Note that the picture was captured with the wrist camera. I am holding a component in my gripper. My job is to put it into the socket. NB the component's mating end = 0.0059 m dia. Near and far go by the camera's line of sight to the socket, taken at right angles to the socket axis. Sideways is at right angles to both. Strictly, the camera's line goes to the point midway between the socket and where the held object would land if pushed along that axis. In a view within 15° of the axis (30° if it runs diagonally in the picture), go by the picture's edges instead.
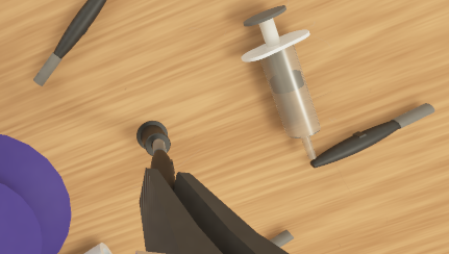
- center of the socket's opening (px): (158, 145)
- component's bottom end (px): (158, 144)
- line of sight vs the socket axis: 23°
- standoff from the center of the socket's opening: 2.4 mm
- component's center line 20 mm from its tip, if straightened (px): (168, 160)
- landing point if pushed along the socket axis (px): (157, 143)
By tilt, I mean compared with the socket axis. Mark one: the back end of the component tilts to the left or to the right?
left
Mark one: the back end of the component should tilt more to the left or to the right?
right
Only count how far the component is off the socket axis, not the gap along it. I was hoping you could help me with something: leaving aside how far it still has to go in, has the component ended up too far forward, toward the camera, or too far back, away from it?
forward
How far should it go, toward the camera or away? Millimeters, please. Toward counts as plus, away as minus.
-1.2 mm
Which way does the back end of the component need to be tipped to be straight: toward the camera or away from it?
The back end needs to be tipped away from the camera.
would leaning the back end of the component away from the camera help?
yes
